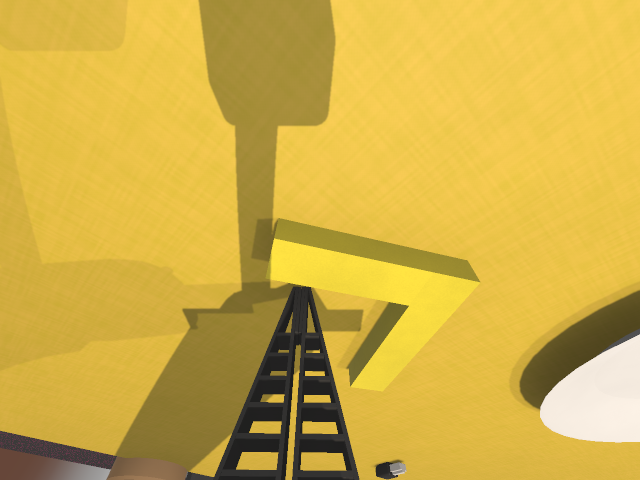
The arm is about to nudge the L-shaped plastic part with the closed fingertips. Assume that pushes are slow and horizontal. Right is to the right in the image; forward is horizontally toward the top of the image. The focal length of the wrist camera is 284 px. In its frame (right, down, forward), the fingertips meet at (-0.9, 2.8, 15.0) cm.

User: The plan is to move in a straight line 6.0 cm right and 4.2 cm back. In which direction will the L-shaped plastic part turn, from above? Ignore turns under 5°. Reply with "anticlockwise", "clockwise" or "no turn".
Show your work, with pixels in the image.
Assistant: The push goes from (302, 293) to (402, 339).
In the image, it goes mostly right.
The center of mass is at (382, 310). Projected to the push's height, it's at (381, 306).
The push's line passes below the center of mass.
Pushing right, below the center of mass, turns it counterclockwise.
Answer: anticlockwise
